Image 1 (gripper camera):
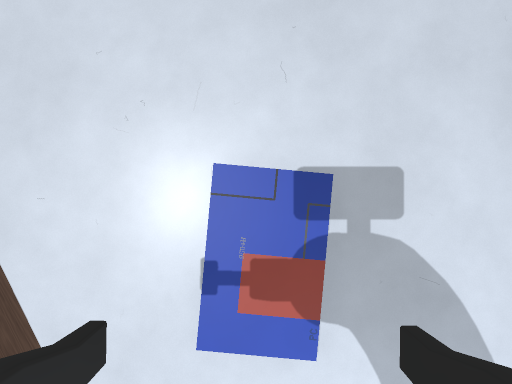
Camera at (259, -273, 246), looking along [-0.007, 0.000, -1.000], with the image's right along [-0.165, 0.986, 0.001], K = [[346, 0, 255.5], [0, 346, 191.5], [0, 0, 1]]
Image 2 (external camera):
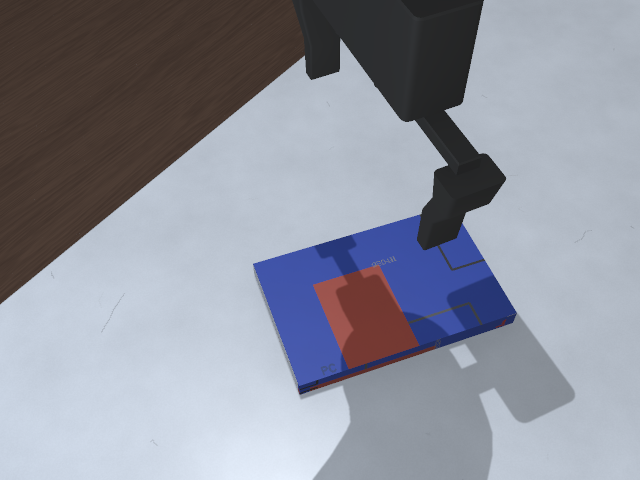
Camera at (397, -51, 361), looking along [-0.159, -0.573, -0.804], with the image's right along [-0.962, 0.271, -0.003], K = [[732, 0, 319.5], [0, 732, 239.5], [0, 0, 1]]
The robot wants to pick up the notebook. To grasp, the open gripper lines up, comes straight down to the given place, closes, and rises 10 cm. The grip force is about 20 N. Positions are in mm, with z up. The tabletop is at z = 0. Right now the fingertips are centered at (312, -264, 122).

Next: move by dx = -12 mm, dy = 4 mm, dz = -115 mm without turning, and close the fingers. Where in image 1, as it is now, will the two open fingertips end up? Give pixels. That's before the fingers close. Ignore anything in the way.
(186, 255) and (338, 257)

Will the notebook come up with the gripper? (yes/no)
yes

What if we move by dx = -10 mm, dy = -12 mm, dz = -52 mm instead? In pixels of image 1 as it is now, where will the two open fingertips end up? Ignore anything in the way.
(131, 276) and (337, 279)

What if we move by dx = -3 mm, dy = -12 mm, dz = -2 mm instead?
(76, 328) and (365, 332)
